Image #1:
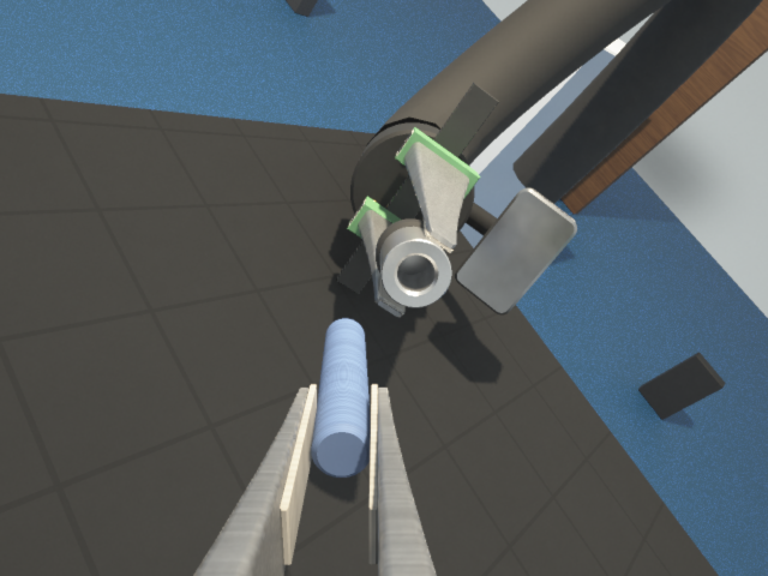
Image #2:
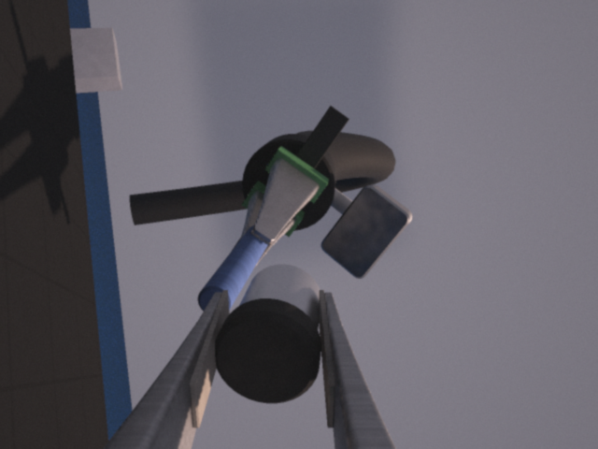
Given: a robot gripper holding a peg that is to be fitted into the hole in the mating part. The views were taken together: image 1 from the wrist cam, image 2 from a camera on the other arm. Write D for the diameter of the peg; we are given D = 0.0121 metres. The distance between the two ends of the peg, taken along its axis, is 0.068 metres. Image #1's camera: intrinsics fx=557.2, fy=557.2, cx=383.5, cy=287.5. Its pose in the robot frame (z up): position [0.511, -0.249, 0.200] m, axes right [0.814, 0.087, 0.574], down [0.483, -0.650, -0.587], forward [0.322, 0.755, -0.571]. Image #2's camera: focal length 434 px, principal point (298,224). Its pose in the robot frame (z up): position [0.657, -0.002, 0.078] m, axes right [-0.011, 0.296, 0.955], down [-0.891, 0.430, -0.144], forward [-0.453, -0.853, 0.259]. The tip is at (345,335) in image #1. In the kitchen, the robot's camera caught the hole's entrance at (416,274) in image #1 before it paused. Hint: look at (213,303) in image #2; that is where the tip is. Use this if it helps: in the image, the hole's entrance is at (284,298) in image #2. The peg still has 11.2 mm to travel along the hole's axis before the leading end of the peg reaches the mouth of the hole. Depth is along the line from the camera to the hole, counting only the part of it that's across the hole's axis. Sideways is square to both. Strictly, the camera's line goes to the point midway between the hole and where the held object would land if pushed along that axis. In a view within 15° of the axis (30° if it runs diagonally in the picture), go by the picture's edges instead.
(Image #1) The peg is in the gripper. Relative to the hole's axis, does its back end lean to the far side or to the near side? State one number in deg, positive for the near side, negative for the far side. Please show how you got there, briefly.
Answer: If it were straight, the peg would be seen about 21° from end-on
It's seen about 20° from end-on
Its back end leans 21 - 20 = 1° to the near side, so its tip points to the far side
Final answer: +1

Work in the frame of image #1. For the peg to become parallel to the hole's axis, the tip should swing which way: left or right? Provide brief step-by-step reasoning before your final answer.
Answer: Tip at (345,335)
50 mm back along its center line: (343,411)
If it were straight, that would be at (335,416)
The difference has a component of 7.9 px right
At about 4.41 px/mm, that's 7.9 / 4.41 = 1.8 mm
Its back end leans asin(1.8 / 50) = 2° that way, so its tip points left
Final answer: Right

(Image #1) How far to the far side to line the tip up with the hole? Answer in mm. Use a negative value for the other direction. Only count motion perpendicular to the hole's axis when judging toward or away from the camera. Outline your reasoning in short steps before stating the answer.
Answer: Image #1: tip at (345,335), hole at (416,274)
Image #2: tip at (213,303), hole at (284,298)
Let g be the gap along the axis, d the offset away from image #1's camera, and s the offset to the right in image #1
s ≈ -23.8 mm
In image #1 it looks 11.9 mm out along the axis: 0.27 g + 0.93 d + 0.23 s = 11.9
In image #2 it looks -8.9 mm out along the axis: 0.48 g + 0.33 d + 0.81 s = -8.9
Solving: g = 11.0 mm, d = 15.5 mm
Final answer: -15.5

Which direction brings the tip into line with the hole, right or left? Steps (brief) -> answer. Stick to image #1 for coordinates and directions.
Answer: Tip at (345,335), hole at (416,274)
Gap along the axis ≈ 11.2 mm
Pushed straight in, it lands at (346,323)
Its miss has a component of 72.3 px left
Scale that way ≈ 3.04 px/mm
Offset = 72.3 / 3.04 = 23.8 mm
Final answer: Right
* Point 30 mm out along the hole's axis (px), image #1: (424,302)
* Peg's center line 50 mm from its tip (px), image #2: (249,249)
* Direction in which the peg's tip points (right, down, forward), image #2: [-0.15, 0.32, -0.94]
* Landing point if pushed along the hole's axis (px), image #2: (202,320)

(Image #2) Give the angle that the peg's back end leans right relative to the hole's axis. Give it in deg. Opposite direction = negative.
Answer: +2

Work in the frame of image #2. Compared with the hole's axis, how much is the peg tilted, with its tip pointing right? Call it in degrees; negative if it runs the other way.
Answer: -2

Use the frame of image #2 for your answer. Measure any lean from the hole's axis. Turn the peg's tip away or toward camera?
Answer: toward
